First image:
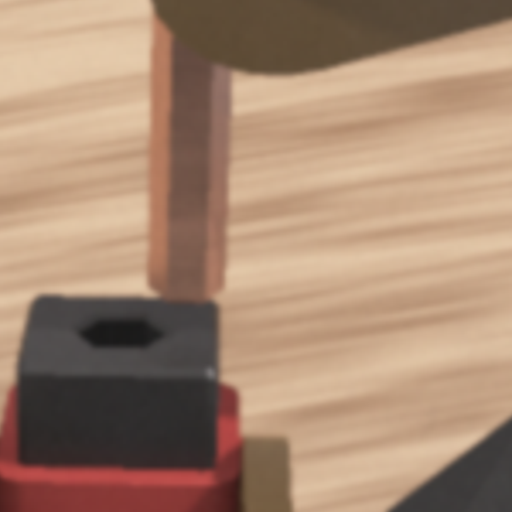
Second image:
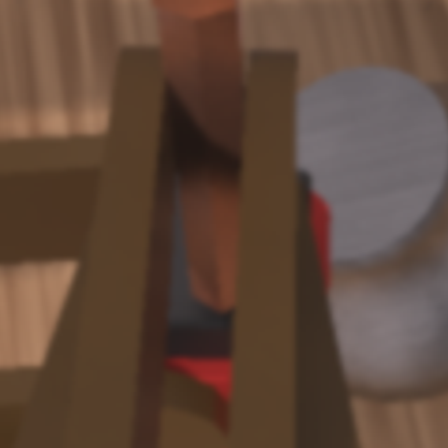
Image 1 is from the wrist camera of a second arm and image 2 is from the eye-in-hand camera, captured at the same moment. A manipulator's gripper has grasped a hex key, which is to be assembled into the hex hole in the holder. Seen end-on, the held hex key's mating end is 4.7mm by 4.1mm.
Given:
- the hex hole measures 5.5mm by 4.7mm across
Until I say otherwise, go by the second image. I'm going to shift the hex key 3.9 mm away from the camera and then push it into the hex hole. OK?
Yes. It's already straight, so go ahead.
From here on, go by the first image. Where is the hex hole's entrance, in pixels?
(121, 329)
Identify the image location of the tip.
(186, 291)
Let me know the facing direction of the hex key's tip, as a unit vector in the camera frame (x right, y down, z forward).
[-0.06, 0.85, 0.53]
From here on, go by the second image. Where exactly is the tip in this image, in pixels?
(223, 281)
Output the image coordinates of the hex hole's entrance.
(228, 244)
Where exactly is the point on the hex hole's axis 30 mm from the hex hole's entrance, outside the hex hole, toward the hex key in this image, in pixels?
(221, 26)
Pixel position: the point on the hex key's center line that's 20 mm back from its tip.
(211, 146)
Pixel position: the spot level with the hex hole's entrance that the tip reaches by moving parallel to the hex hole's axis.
(224, 296)
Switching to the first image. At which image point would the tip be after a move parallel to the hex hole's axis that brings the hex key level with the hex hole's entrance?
(185, 331)
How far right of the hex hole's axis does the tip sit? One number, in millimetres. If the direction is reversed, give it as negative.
3.9
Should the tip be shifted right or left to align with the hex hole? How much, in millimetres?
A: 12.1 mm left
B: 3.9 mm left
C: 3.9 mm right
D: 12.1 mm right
B
